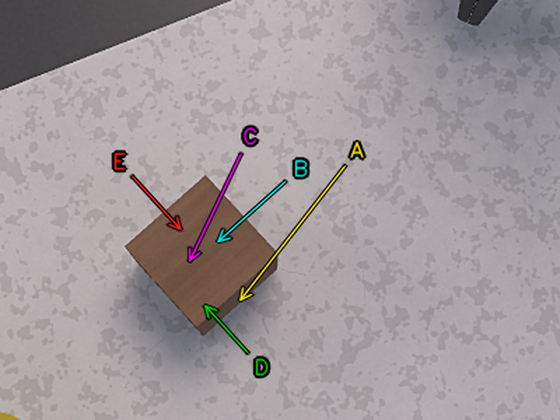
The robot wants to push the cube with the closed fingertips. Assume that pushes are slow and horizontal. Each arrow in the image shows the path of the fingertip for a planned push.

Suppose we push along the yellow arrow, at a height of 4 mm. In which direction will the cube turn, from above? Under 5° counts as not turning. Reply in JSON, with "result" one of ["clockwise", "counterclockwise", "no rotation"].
{"result": "clockwise"}
